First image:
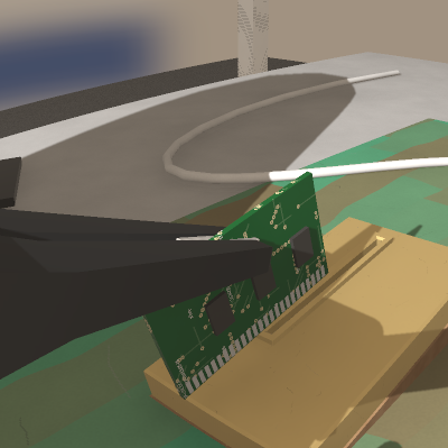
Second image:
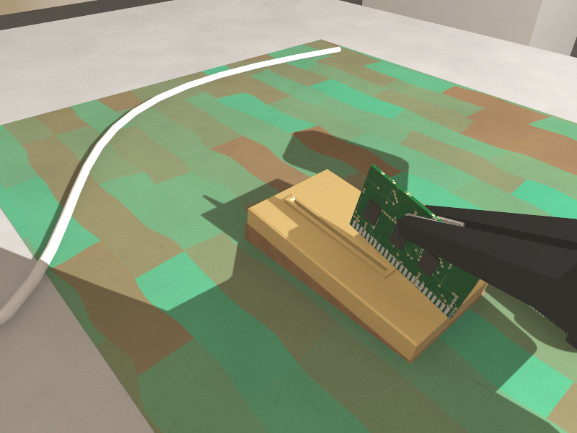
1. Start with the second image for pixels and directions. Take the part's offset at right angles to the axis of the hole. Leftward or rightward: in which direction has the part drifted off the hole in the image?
Rightward
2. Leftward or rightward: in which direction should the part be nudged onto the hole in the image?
Leftward
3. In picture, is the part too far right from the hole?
Yes
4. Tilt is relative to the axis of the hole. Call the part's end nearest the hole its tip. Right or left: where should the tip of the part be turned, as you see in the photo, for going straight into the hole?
right
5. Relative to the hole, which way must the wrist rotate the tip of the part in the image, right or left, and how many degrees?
Right, 5 degrees
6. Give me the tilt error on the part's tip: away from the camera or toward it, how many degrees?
Away from the camera, 3°
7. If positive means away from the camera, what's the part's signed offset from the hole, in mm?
-14.4 mm
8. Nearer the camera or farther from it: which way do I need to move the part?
Farther from it.
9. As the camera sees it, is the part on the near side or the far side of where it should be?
the near side
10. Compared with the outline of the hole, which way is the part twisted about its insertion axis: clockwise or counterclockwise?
It's twisted clockwise.
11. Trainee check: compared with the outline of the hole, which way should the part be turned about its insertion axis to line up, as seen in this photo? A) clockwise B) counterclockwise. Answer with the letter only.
B
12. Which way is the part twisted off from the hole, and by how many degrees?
Clockwise, 4°
